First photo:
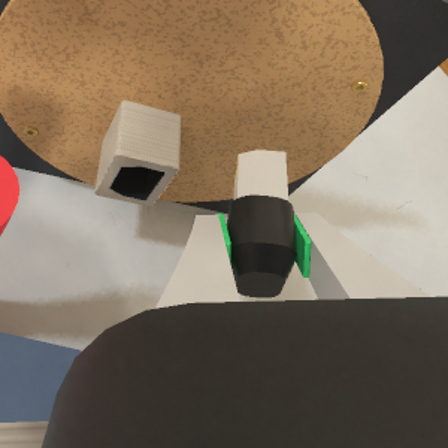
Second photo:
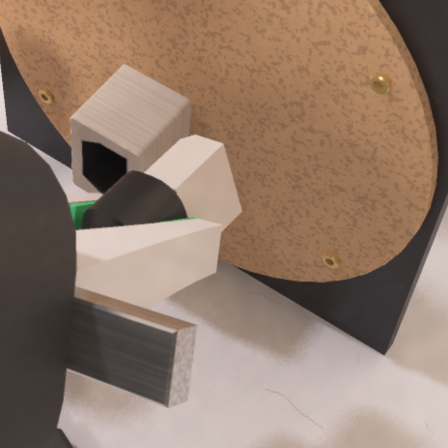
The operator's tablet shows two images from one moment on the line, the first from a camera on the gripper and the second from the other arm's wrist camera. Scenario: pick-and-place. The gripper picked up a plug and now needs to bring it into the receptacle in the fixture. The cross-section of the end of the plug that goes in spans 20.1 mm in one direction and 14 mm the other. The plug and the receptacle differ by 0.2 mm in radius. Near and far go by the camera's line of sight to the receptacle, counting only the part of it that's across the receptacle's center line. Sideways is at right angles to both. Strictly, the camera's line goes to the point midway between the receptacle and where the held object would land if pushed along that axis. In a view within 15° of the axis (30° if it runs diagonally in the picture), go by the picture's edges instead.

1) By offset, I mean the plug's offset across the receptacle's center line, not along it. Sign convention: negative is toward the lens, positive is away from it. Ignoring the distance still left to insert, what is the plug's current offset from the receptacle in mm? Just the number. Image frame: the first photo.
-12.3
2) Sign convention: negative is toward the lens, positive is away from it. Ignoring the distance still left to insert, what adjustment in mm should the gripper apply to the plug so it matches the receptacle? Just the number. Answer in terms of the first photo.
12.3
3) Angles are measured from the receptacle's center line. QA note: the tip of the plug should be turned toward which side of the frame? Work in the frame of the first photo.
Left
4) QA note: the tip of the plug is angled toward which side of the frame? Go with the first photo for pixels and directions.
Right
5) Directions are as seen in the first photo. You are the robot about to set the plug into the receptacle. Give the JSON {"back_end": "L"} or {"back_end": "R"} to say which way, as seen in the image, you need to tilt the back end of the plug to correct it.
{"back_end": "R"}
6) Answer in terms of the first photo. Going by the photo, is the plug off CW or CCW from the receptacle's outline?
It's off 22° CCW.
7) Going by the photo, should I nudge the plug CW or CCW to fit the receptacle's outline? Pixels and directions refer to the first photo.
Nudge it 22° CW.
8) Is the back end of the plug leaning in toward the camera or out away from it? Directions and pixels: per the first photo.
toward
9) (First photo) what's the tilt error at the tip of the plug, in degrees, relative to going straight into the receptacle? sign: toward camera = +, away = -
-2°
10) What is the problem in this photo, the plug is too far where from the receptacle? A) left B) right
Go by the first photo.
B
